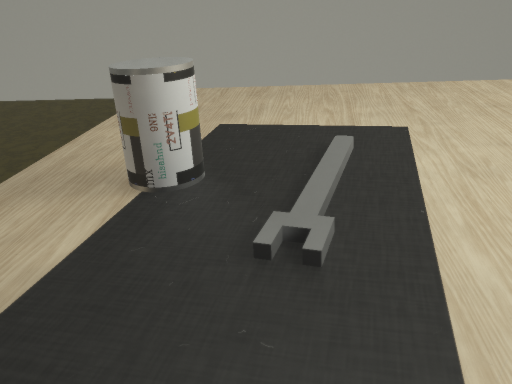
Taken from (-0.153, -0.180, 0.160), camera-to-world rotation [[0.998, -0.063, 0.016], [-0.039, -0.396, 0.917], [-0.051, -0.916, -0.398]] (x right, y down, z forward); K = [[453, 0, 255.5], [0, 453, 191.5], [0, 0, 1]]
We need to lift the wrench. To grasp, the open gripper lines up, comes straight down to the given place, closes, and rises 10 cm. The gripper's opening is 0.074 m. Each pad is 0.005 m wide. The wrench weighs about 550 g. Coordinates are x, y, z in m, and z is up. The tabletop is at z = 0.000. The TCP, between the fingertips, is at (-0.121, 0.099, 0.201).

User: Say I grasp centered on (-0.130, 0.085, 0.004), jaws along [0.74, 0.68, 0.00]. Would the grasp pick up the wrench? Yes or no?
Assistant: No
